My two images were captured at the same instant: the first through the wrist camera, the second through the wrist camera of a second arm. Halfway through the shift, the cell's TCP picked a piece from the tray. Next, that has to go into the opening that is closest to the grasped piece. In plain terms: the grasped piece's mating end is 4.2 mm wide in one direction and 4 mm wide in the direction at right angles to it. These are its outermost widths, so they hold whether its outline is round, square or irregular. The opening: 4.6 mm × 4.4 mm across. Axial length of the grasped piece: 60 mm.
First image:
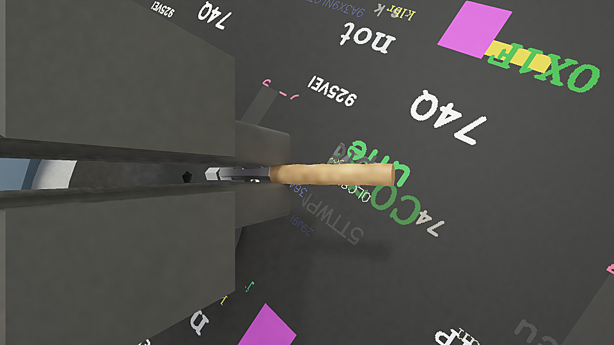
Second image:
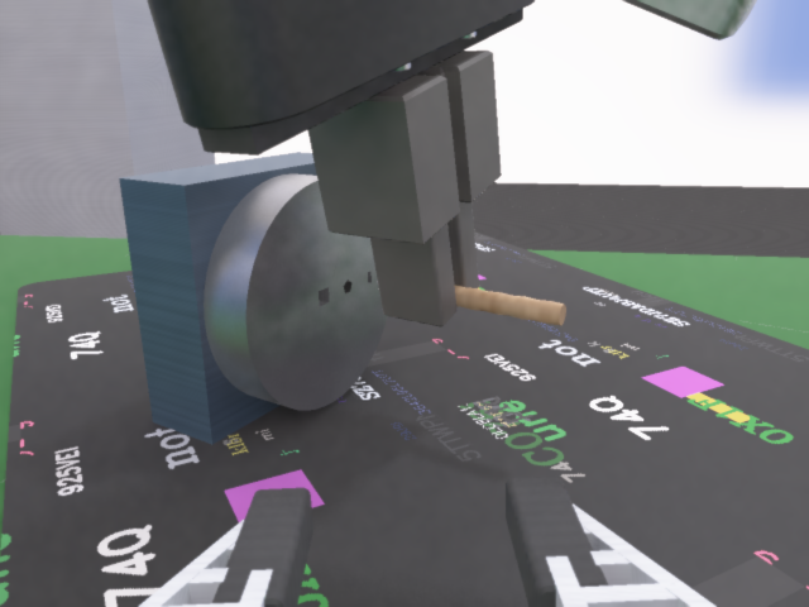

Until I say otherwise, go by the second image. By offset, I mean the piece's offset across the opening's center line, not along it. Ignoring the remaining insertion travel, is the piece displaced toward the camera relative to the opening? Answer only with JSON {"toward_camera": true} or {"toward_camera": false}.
{"toward_camera": true}
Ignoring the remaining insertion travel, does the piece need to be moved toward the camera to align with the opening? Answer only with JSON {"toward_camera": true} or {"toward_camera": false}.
{"toward_camera": false}
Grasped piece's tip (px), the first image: [209, 174]
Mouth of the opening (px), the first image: [187, 177]
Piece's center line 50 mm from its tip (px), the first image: [354, 174]
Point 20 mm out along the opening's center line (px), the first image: [232, 178]
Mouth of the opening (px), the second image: [347, 286]
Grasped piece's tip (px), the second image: [380, 282]
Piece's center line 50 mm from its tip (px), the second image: [527, 308]
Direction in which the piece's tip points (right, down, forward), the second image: [-0.85, -0.16, 0.50]
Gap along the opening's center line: 12.9 mm
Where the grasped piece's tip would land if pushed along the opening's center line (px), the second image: [348, 276]
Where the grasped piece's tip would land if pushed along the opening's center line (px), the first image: [180, 174]
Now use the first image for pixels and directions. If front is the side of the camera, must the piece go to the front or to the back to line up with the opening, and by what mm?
To the back, 3.2 mm.
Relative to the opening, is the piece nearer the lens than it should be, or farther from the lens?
Nearer
